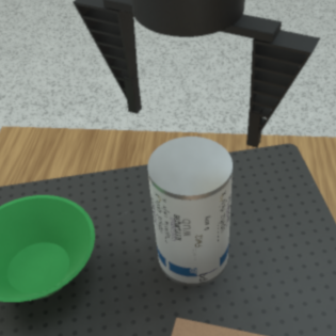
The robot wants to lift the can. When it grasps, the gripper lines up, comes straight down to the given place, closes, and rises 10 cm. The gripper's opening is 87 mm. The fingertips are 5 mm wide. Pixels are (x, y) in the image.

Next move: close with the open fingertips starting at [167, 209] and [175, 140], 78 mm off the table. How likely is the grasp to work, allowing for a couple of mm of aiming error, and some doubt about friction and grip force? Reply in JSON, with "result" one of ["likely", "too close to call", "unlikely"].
{"result": "unlikely"}
